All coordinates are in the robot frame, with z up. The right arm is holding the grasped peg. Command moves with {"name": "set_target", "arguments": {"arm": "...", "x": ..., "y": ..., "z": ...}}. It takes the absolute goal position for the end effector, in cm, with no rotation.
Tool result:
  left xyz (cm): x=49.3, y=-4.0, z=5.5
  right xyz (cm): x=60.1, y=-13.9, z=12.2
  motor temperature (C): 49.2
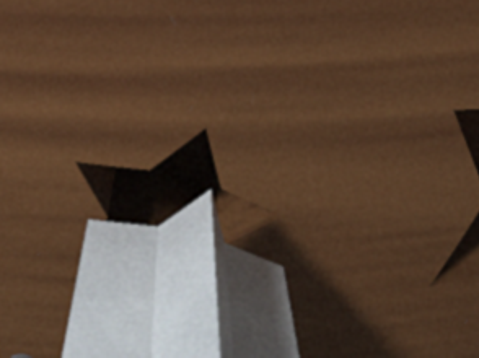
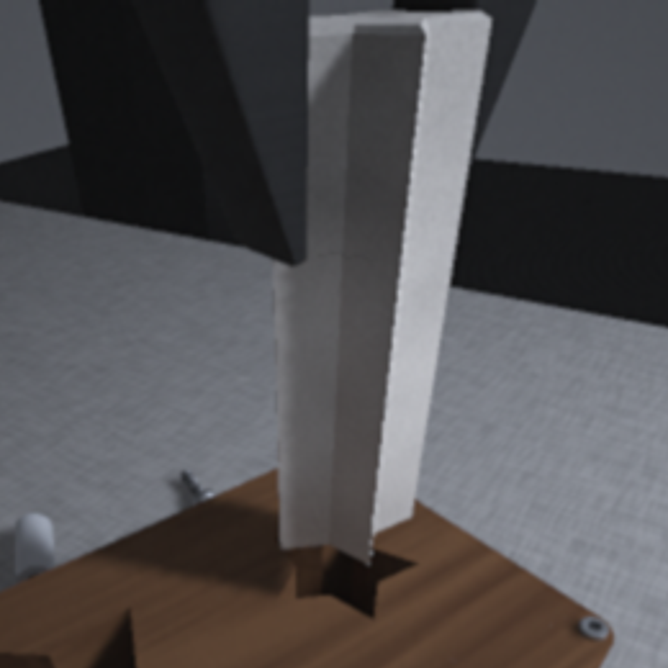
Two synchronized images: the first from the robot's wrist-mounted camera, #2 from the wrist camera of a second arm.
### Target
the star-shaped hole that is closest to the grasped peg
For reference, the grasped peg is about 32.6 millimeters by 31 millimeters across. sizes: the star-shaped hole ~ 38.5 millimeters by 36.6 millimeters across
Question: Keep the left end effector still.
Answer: {"name": "set_target", "arguments": {"arm": "left", "x": 49.3, "y": -4.0, "z": 5.5}}
